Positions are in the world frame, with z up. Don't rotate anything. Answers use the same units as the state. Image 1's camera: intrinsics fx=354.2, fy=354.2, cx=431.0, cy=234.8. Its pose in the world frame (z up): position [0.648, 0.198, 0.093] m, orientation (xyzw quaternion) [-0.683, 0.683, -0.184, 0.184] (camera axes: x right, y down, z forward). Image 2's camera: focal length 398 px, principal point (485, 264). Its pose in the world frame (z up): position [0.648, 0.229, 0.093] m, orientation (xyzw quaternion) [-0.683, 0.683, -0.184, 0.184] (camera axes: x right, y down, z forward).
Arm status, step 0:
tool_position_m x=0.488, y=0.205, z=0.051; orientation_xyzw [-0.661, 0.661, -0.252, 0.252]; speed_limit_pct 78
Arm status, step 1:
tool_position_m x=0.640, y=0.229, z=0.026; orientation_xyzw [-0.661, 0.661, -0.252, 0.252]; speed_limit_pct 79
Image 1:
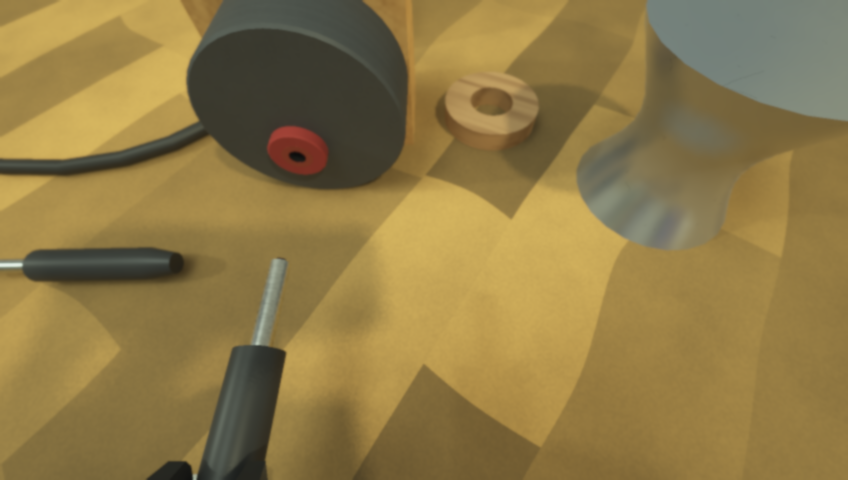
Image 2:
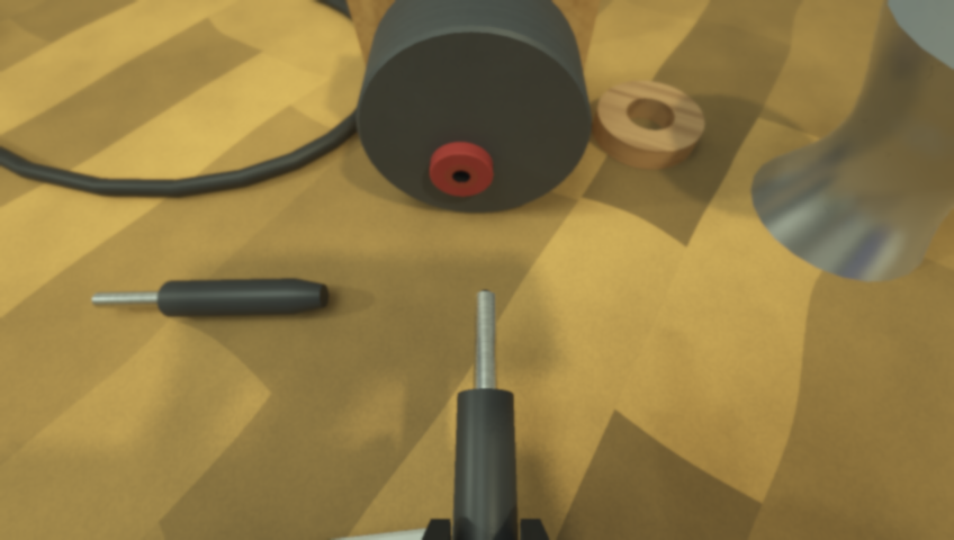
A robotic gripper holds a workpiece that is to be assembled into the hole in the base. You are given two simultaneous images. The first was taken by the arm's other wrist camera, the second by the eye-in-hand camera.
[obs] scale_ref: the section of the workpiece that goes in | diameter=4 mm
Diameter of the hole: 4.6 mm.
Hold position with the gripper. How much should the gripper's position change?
x=0.000, y=0.000, z=0.000

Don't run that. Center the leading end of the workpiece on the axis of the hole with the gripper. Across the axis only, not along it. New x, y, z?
x=0.640, y=0.235, z=0.018

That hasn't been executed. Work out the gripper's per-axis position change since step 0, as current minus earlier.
x=0.152, y=0.024, z=-0.025
